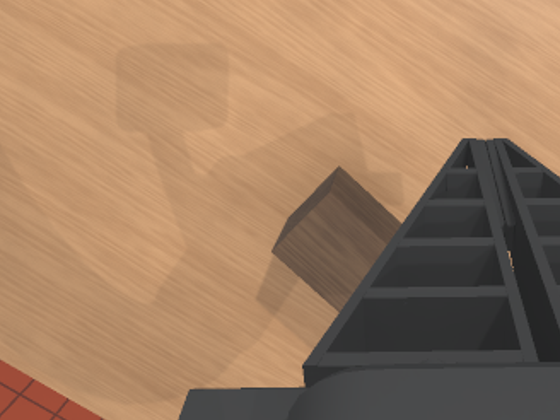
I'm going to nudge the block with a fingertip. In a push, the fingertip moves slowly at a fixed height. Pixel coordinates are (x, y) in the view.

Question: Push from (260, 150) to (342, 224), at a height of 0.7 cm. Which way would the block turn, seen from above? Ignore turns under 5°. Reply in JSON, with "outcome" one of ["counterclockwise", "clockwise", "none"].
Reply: {"outcome": "none"}
